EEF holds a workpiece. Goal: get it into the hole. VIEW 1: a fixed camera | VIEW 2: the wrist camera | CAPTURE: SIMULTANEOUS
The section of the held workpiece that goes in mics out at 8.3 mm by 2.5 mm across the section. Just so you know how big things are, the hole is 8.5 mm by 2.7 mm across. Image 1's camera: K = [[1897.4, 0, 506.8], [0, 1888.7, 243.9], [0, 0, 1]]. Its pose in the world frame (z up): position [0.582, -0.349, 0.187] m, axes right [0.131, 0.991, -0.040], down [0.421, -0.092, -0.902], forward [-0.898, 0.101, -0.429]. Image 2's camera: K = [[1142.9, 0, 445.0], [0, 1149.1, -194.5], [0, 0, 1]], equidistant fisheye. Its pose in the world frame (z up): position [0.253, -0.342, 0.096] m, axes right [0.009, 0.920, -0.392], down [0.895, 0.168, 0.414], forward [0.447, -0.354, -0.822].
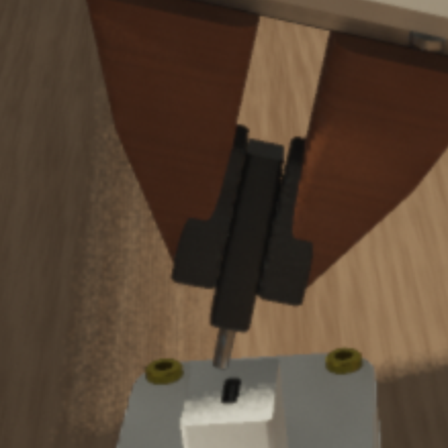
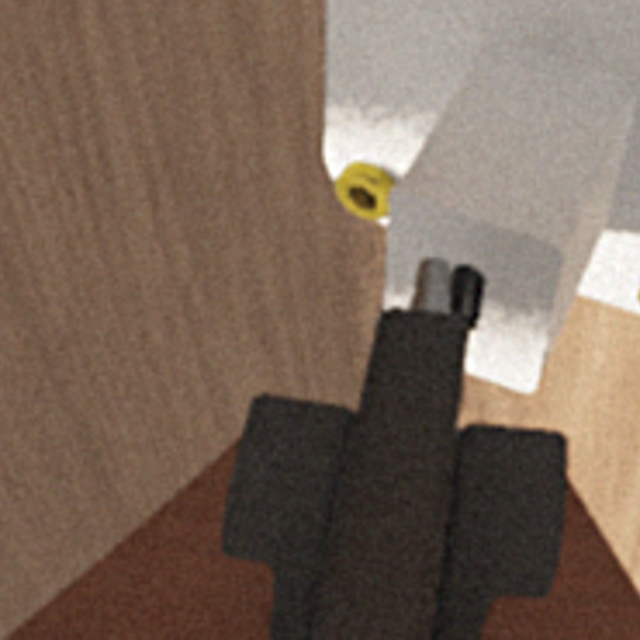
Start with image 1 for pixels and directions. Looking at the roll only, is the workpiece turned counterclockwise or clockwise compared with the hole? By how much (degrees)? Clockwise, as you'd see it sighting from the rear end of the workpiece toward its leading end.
Counterclockwise, 2.4°

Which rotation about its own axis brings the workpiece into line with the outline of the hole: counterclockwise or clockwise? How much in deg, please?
Clockwise, 2.4°

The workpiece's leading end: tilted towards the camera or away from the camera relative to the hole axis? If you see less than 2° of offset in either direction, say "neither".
Towards

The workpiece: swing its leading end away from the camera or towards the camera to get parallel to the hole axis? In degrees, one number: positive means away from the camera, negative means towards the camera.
7.2

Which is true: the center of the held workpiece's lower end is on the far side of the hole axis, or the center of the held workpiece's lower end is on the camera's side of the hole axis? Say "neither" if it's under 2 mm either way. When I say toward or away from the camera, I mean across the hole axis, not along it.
Far side

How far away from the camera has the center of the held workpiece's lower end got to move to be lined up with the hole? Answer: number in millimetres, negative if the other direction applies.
-4

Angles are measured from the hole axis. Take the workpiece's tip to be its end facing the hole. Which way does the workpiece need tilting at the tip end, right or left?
Right

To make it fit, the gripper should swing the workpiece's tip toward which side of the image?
Right

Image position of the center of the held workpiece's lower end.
[220, 360]

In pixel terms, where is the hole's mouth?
[231, 390]

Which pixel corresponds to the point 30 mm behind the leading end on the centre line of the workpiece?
[260, 178]

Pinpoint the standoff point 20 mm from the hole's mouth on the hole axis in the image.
[217, 275]

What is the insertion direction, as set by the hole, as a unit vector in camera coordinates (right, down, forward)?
[0.04, 0.90, 0.43]

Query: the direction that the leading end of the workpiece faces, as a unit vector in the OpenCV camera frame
[-0.24, 0.94, 0.25]

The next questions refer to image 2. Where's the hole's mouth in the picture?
[465, 298]

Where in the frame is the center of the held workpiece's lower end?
[432, 296]

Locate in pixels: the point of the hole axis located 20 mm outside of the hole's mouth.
[351, 503]

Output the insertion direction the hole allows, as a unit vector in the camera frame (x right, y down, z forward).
[0.39, -0.41, 0.82]

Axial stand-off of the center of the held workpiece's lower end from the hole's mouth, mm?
3 mm

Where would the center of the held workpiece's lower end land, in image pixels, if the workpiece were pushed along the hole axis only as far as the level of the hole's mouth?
[450, 264]

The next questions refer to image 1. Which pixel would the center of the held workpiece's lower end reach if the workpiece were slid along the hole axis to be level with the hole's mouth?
[223, 380]
